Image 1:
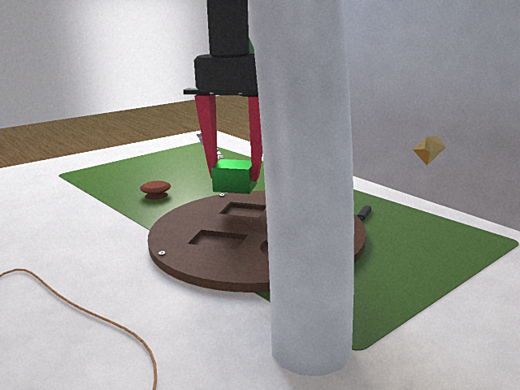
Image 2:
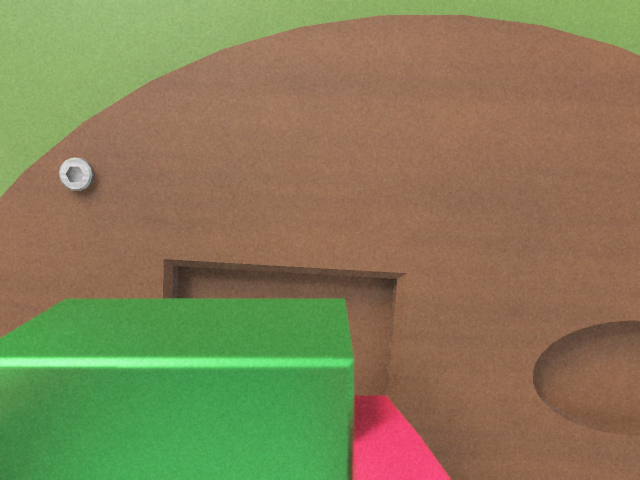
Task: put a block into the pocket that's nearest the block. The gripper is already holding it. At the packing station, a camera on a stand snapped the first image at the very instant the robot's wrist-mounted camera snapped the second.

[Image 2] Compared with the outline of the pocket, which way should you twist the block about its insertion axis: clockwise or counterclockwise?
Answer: Twist it clockwise.
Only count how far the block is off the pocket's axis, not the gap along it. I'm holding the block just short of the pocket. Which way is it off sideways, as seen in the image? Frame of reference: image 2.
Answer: Left.
